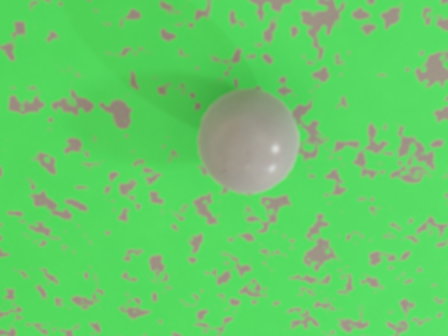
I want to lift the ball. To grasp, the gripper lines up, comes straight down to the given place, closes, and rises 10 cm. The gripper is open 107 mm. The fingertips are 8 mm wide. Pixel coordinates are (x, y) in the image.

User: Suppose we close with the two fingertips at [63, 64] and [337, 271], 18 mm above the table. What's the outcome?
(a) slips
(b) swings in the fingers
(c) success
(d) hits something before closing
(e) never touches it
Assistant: a
